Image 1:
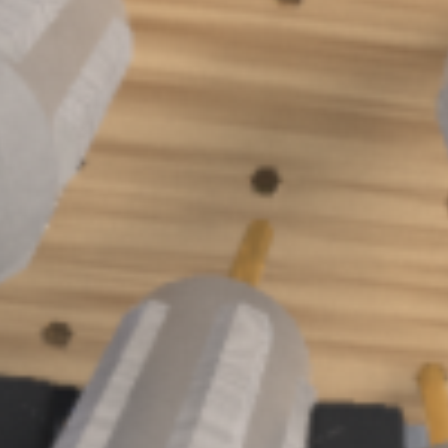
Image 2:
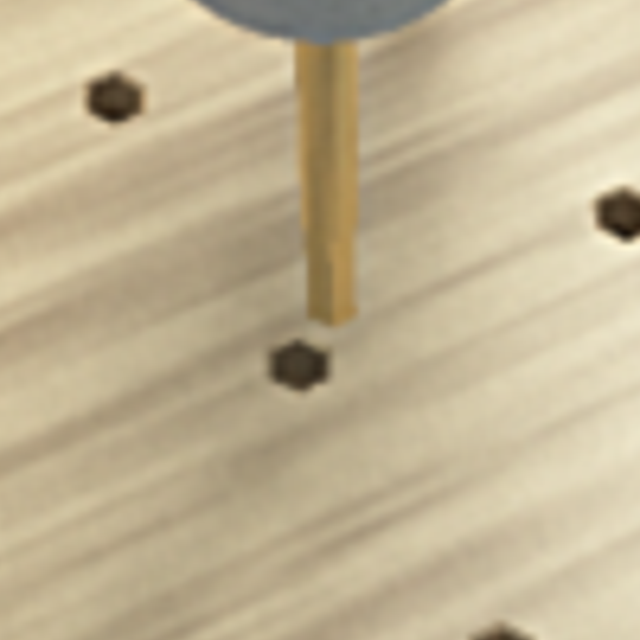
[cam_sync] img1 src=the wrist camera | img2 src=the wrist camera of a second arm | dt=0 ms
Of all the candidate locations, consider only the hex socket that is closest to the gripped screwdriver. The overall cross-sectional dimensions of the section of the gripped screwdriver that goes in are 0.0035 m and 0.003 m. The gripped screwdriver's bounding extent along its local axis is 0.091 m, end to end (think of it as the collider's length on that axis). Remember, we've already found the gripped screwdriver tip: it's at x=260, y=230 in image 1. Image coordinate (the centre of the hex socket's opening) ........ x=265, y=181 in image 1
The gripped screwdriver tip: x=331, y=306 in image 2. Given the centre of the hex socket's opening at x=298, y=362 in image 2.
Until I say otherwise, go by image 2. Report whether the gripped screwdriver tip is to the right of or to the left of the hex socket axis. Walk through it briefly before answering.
Leading end at x=331, y=306, hex socket at x=298, y=362
Gap along the axis ≈ 10.2 mm
Pushed straight in, it lands at x=322, y=398
Its miss has a component of 26.8 px right
Scale that way ≈ 15.6 px/mm
Offset = 26.8 / 15.6 = 1.7 mm
Answer: Right
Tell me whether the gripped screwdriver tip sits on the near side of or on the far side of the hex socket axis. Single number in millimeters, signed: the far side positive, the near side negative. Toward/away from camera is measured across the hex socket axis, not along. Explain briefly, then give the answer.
Image 2: leading end at x=331, y=306, hex socket at x=298, y=362
Image 1: leading end at x=260, y=230, hex socket at x=265, y=181
Let g be the gap along the axis, d the offset away from image 2's camera, and s the offset to the right in image 2
s ≈ 1.7 mm
In image 2 it looks 3.6 mm out along the axis: 0.56 g + 0.83 d = 3.6
In image 1 it looks 6.0 mm out along the axis: 0.3 g - 0.75 d + 0.59 s = 6.0
Solving: g = 10.2 mm, d = -2.6 mm
Answer: -2.6
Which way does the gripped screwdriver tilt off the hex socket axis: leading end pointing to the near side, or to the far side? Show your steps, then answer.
Leading end at x=331, y=306
30 mm back along its center line: x=325, y=23
If it were straight, that would be at x=364, y=2
The difference has a component of 23.7 px to the near side
At about 13.73 px/mm, that's 23.7 / 13.73 = 1.7 mm
Its tail end leans asin(1.7 / 30) = 3° that way, so its leading end points to the far side
Answer: Far side
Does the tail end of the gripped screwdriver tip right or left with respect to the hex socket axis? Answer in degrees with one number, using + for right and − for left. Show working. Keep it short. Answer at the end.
Leading end at x=331, y=306
30 mm back along its center line: x=325, y=23
If it were straight, that would be at x=364, y=2
The difference has a component of 37.2 px left
At about 17.8 px/mm, that's 37.2 / 17.8 = 2.1 mm
Its tail end leans asin(2.1 / 30) = 4° that way, so its leading end points right
Answer: -4
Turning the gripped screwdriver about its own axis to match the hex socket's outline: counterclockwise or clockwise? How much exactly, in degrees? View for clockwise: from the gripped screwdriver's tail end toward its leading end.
Unclear from this view: probably between 19° clockwise and 14° counterclockwise. A closer look or another angle would help.
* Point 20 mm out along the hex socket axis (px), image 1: x=262, y=233
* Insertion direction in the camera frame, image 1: [0.07, -0.38, 0.92]
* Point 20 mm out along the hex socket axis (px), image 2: x=317, y=177
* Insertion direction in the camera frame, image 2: [0.00, 0.63, 0.78]
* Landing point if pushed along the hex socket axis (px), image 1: x=262, y=204
